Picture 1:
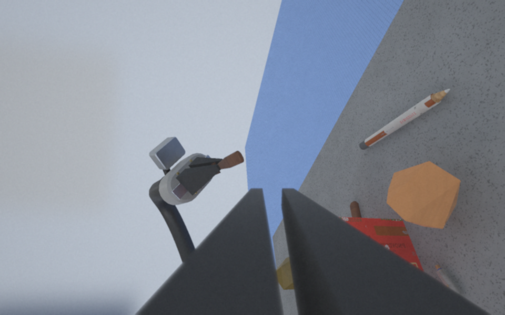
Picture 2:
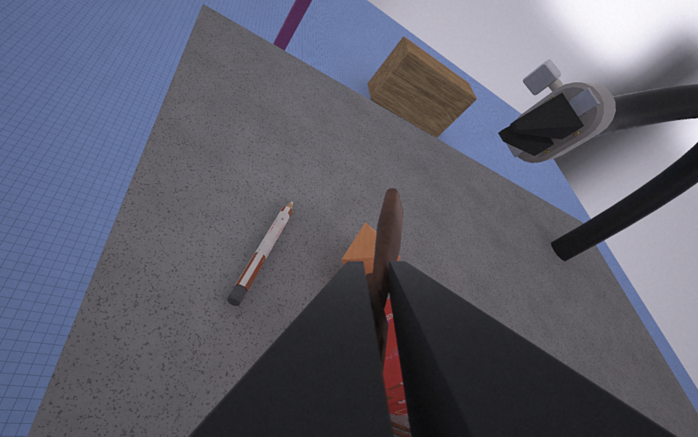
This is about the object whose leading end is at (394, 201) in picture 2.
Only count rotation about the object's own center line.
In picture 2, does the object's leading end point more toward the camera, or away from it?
away

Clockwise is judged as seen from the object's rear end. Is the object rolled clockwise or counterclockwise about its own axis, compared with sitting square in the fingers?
counterclockwise

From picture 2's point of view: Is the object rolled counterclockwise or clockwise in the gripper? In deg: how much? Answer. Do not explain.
counterclockwise, 16 degrees
